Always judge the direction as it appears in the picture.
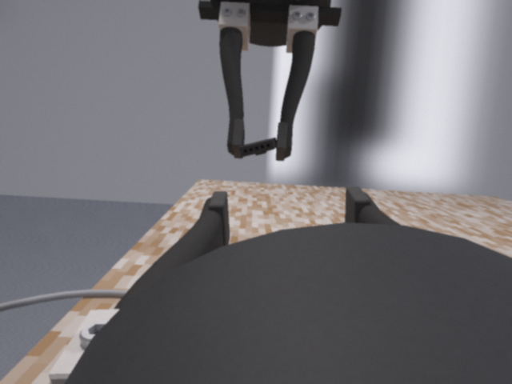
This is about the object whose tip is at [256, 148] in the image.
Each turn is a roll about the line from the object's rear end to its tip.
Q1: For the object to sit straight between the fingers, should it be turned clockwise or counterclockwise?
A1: clockwise
